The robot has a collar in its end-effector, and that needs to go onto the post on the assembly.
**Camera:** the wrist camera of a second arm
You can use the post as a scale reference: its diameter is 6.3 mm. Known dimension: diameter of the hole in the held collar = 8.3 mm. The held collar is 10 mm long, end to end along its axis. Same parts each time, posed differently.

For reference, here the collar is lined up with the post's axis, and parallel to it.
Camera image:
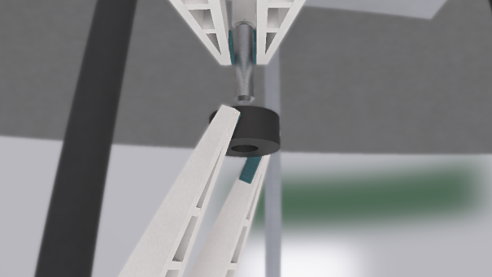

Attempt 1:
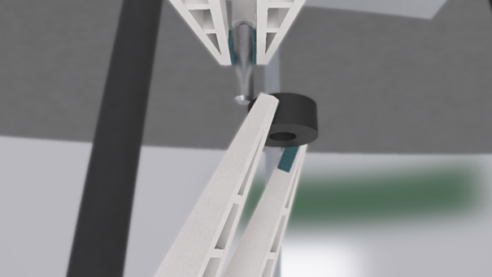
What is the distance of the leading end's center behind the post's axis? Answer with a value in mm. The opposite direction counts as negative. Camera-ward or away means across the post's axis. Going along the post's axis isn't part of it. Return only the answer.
0

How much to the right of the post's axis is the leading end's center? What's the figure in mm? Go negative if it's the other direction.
12

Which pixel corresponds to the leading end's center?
[282, 106]

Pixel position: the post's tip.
[244, 102]

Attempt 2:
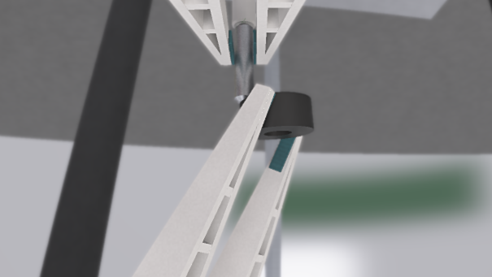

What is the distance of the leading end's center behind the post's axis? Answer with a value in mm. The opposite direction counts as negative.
-4

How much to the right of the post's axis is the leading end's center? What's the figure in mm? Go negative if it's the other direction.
9

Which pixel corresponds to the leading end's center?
[275, 101]

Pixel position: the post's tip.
[244, 102]

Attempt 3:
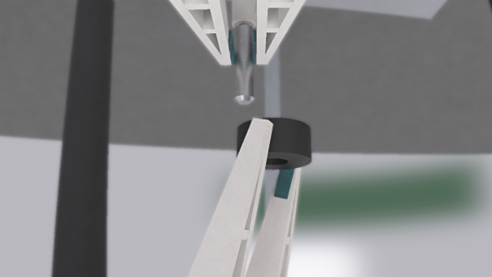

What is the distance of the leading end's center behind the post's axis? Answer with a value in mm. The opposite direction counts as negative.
-5

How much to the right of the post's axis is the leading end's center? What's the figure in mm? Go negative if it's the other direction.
9

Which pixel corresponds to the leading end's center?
[274, 129]

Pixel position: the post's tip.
[244, 102]

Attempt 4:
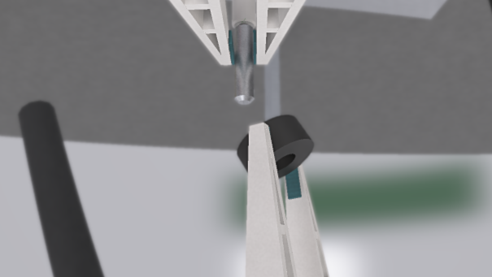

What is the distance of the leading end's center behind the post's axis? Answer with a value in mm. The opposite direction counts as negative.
2

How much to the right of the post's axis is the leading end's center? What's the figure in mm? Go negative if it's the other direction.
7

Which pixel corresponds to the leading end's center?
[267, 137]

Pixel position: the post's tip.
[244, 102]

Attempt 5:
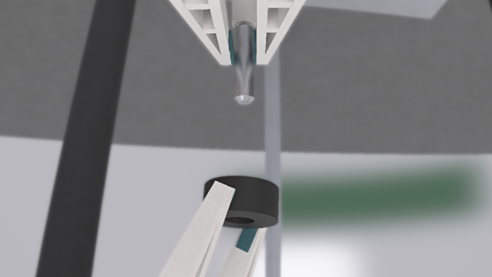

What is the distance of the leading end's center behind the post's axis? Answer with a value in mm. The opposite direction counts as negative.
-2

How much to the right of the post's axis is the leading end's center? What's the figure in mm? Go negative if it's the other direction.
-1

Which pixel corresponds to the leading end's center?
[241, 187]

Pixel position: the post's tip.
[244, 102]

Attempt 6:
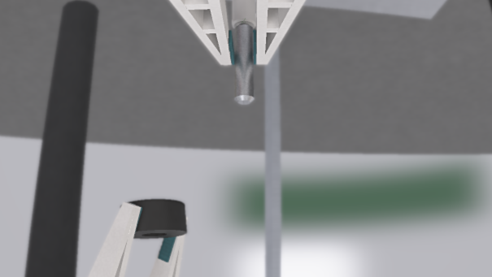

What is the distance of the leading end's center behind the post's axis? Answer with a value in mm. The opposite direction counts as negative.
19

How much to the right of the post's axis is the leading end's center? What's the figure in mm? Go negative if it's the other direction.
-28

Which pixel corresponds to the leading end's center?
[152, 205]

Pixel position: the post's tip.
[244, 102]

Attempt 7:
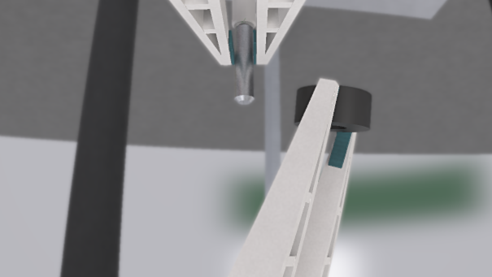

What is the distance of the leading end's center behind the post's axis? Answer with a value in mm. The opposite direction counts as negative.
-11

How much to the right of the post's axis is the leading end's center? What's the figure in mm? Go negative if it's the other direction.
27

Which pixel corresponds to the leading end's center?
[334, 93]

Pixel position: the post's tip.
[244, 102]
